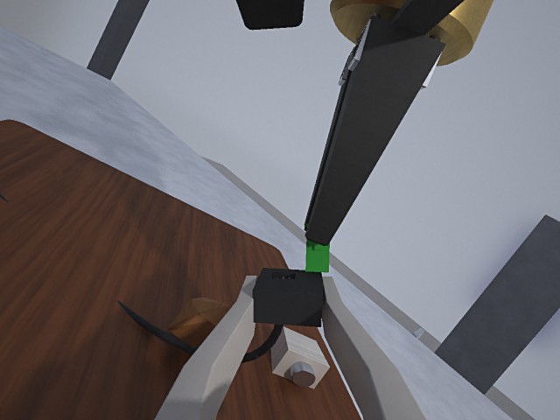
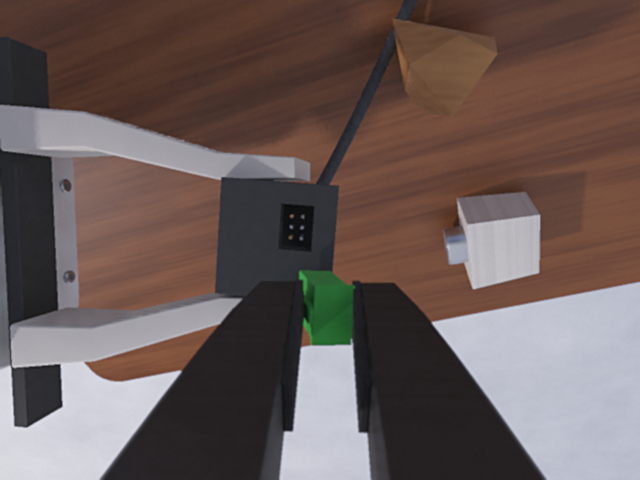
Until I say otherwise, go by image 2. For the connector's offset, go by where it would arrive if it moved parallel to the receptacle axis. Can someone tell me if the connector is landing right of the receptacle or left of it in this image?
It's landing right of it.
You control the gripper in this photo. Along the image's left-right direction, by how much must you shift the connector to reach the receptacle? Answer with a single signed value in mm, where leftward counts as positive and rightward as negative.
+5 mm
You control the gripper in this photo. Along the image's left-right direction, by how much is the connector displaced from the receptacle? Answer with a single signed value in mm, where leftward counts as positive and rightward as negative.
-5 mm
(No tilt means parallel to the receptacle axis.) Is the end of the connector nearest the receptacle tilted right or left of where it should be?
left
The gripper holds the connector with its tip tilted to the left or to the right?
The tip is tilted to the left.
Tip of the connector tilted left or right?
Left
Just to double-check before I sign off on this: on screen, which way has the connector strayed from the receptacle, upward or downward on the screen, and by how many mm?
Downward, 18 mm
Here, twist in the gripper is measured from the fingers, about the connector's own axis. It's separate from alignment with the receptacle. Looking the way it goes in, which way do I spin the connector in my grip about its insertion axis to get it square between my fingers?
Counterclockwise
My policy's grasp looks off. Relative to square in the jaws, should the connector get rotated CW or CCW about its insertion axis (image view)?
CCW
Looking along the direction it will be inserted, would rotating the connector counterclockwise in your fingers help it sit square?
Yes
